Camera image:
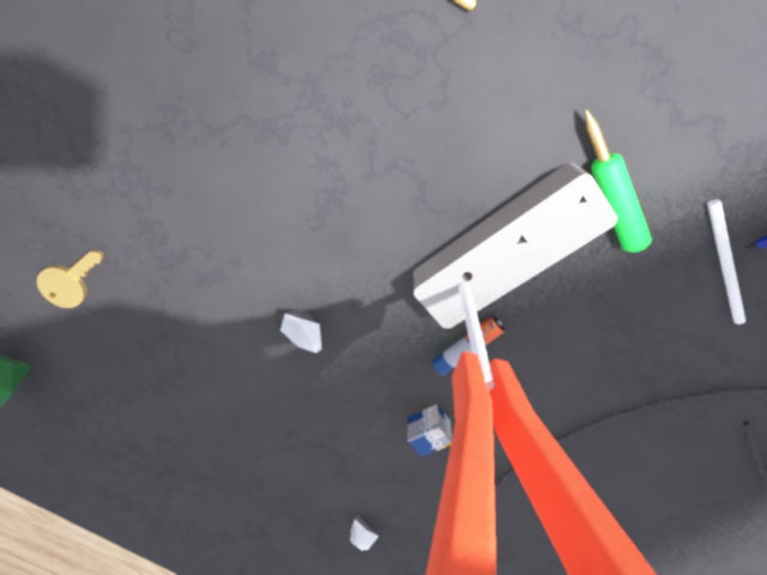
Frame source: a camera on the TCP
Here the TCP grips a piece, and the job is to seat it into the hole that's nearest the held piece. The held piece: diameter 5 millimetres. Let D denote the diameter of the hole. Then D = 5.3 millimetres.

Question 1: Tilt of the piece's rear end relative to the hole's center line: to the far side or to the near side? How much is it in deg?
near side, 1°
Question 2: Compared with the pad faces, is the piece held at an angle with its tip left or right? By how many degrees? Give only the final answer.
0°
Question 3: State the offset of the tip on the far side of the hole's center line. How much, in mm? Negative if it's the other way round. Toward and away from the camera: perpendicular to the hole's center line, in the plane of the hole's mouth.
+4.8
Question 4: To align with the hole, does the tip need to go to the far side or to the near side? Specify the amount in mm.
near side, 4.8 mm
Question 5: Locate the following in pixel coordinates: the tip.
(464, 287)
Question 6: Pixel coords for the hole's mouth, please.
(467, 276)
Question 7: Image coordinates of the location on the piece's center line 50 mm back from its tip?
(477, 347)
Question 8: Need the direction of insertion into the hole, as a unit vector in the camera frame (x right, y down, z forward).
[0.05, -0.47, 0.88]
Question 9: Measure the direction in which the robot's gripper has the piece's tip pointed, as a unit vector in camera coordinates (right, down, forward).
[0.05, -0.45, 0.89]
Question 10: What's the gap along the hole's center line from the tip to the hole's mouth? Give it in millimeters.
1.3 mm
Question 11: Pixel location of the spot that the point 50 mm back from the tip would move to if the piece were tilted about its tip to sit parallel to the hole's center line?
(477, 350)
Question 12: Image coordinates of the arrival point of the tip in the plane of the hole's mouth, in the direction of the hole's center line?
(463, 286)
